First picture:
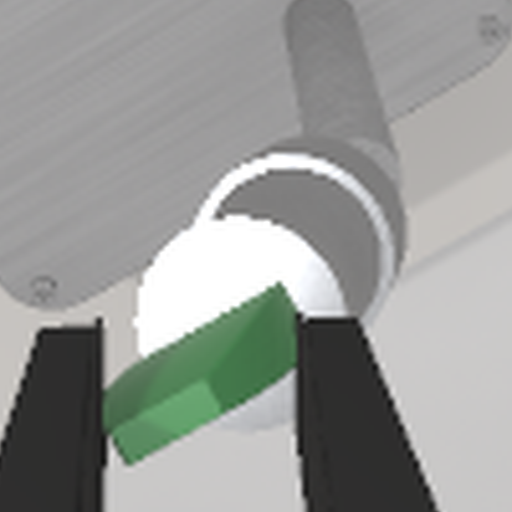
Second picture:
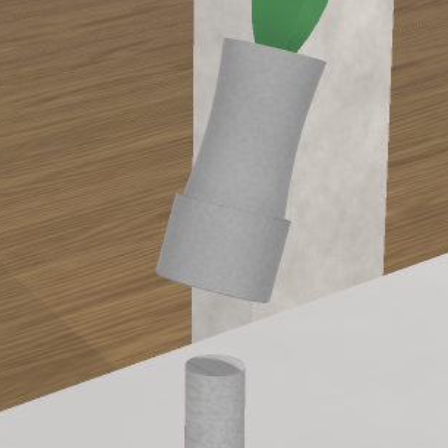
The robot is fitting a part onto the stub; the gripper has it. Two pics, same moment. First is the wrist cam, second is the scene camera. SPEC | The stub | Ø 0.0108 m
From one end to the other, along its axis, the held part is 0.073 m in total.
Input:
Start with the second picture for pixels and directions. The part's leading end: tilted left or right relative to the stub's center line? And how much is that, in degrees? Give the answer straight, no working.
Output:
Left, 14 deg

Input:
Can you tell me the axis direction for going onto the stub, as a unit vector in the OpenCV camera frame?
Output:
[0.04, 0.95, 0.31]

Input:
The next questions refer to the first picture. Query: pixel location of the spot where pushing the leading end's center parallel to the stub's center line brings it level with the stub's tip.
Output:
(304, 181)

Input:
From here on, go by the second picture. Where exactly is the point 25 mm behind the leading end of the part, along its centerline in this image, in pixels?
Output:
(247, 154)

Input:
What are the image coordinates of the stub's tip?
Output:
(215, 365)

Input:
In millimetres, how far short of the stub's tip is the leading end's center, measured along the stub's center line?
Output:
12.7 mm

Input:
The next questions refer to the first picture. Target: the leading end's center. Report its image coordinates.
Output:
(312, 230)

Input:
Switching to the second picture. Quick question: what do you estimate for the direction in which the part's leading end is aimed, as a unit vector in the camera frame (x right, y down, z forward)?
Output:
[-0.24, 0.97, 0.10]

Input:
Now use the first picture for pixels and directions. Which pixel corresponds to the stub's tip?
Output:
(357, 180)

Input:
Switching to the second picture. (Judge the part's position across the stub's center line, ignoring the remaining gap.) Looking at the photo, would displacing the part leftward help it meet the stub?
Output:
No

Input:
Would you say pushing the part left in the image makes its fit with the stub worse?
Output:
Yes

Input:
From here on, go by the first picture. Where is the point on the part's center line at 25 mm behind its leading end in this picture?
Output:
(276, 277)

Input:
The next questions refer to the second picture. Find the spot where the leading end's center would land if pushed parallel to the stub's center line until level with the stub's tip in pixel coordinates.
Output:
(211, 352)

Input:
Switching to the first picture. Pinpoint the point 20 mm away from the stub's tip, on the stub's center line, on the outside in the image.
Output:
(377, 259)

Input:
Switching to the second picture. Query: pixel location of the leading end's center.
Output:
(212, 287)

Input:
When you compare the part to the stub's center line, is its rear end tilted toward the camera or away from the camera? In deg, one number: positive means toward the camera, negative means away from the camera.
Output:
-15

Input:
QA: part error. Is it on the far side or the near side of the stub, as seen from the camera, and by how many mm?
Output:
Far side, 6.3 mm

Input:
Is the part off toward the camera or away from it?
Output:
away

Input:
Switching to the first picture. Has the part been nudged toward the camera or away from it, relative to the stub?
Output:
Toward it

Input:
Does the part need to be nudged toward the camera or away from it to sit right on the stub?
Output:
Away from it
